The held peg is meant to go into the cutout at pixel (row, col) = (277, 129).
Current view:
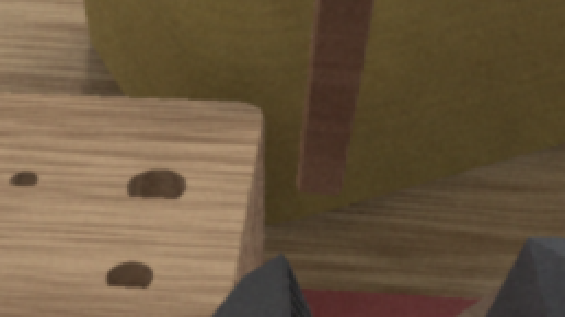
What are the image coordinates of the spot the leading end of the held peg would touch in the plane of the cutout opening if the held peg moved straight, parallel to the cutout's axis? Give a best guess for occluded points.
(315, 271)
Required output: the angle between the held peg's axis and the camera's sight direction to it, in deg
37
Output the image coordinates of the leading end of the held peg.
(319, 183)
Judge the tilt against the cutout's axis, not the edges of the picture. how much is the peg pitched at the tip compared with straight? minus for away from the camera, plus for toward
-17°
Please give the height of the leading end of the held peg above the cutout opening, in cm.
1.9
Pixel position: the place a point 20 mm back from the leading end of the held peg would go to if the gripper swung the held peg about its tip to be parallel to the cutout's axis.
(325, 68)
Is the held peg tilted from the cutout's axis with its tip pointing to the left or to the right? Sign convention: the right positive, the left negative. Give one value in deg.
-1
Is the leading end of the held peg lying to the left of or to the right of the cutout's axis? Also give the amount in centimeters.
3.2 cm right
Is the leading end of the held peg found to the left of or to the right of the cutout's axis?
right
